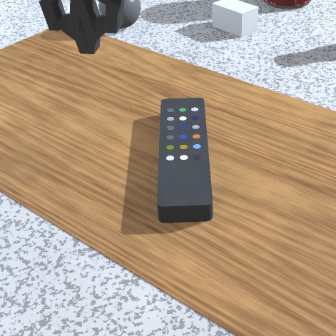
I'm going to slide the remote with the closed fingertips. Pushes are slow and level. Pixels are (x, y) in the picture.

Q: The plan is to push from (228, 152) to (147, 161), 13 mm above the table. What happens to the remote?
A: It slides, and turns clockwise by about 40° (seen from above).
